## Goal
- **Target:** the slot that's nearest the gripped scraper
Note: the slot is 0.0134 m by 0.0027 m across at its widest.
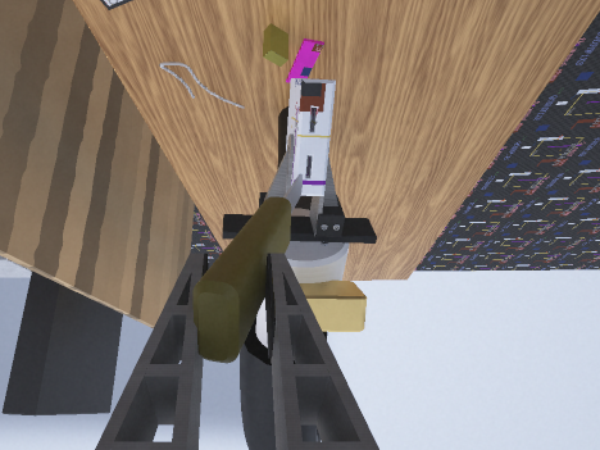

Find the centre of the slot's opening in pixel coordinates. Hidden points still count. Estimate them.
(309, 167)
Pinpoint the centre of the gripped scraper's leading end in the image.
(301, 182)
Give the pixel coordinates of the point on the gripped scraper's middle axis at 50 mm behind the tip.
(287, 205)
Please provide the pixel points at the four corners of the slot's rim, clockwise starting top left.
(307, 155), (312, 155), (310, 178), (305, 178)
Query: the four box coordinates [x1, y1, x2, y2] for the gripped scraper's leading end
[300, 174, 302, 190]
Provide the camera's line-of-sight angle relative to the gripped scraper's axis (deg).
14°
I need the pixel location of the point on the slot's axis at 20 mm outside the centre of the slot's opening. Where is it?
(314, 174)
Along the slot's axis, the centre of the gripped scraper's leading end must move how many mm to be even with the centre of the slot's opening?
Unclear from nearly end-on: about 16 to 44 mm. A side view would settle it.
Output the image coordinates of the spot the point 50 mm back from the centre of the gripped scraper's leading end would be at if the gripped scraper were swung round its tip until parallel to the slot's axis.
(317, 208)
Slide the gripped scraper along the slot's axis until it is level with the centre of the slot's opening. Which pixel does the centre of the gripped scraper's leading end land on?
(296, 173)
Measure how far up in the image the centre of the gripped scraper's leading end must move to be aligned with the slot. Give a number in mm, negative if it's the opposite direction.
4
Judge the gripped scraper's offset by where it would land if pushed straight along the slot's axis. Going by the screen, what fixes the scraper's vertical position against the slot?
Bring it higher
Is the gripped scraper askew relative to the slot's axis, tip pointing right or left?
Right
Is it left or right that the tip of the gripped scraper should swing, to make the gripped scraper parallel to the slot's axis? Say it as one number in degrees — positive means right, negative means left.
-15
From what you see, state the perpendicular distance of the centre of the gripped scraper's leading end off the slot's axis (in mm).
8 mm
